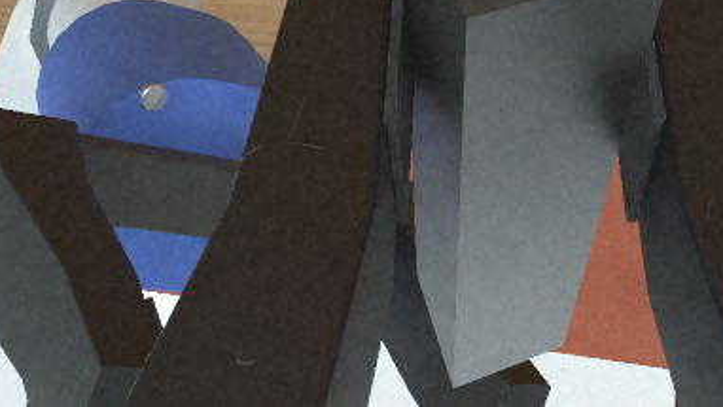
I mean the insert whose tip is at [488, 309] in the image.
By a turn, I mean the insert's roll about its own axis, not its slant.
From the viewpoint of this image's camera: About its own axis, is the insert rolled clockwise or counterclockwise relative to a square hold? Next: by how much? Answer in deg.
20° counterclockwise
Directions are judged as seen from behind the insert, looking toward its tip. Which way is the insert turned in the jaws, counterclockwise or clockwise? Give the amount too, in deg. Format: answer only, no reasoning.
20° counterclockwise
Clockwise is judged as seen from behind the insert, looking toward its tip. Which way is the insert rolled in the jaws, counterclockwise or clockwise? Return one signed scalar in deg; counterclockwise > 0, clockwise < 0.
20
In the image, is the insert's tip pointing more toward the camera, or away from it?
away
